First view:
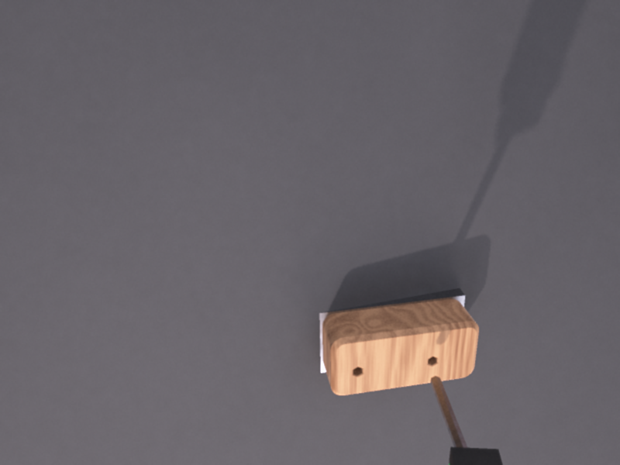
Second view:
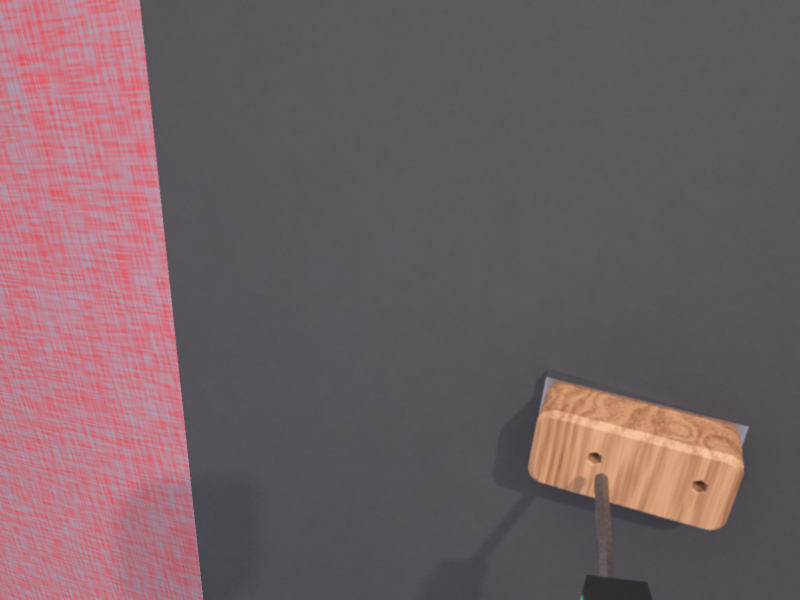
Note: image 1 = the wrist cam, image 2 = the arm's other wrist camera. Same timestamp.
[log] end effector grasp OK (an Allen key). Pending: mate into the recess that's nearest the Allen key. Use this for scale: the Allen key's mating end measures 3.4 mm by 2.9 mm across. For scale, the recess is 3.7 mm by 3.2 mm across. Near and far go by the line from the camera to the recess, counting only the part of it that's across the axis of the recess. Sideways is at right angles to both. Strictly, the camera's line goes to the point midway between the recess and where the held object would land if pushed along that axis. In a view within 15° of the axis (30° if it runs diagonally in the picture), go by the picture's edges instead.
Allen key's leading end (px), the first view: (435,379)
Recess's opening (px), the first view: (432,361)
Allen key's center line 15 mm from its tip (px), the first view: (447,412)
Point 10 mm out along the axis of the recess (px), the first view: (444,381)
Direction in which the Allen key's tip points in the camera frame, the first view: [-0.04, -0.38, 0.92]
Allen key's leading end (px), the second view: (601,477)
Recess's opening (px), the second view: (594,458)
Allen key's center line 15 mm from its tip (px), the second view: (603,523)
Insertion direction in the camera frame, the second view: [0.33, -0.38, 0.86]
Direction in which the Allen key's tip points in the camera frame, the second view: [0.20, -0.45, 0.87]
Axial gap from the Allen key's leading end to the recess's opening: 7.8 mm
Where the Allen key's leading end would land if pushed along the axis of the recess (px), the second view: (604,459)
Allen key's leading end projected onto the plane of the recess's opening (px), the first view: (426,364)

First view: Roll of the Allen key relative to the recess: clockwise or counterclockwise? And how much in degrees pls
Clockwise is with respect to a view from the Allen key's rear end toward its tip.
0°

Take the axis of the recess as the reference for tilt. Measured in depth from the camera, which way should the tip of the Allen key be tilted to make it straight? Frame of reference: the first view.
Toward the camera

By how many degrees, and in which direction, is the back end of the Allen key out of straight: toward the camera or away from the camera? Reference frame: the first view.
6°, toward the camera

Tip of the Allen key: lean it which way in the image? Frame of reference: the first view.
Left

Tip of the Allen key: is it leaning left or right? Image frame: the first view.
Right.

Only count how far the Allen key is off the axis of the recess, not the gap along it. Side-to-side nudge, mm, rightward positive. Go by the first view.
2.3 mm

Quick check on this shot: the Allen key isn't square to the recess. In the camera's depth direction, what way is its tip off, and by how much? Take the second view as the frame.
Toward the camera, 3°
